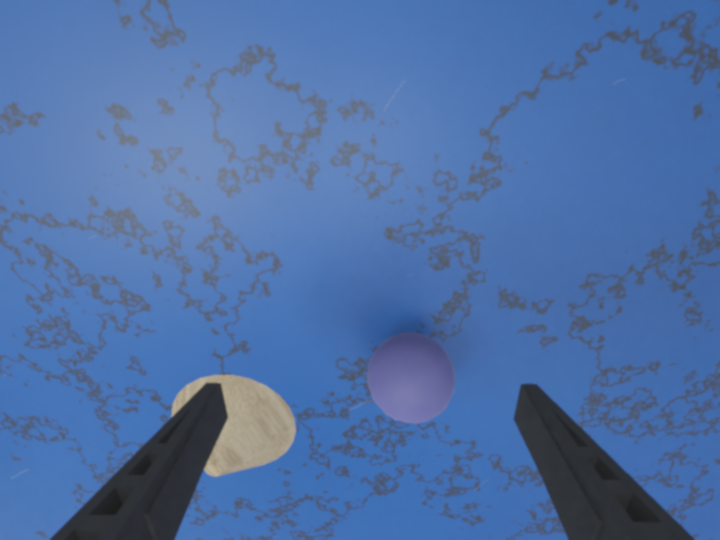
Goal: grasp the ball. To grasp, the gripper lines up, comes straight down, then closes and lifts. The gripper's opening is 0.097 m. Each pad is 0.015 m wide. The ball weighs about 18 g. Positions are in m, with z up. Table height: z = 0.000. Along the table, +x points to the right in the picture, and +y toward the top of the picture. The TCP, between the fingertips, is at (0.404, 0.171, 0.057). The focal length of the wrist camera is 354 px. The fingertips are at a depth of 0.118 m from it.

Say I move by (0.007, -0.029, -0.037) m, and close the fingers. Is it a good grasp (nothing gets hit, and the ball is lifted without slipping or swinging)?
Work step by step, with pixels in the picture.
Open fingertips: (279, 390) and (490, 391)
Their height above the table: 0.019 m
Way in: clear.
The fingers overlap it by 0.019 m from their tips.
Width at the pads: 0.038 m
Once gripped, the pads press on it head-on.
Weight: about 18 g
Center of mass: (410, 376), 0.009 m horizontally from the middle of where it's gripped
The pads can hold that.
Answer: Yes.

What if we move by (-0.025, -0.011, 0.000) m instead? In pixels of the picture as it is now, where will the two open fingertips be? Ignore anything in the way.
(158, 422) and (437, 424)

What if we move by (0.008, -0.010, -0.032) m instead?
(273, 364) and (502, 365)
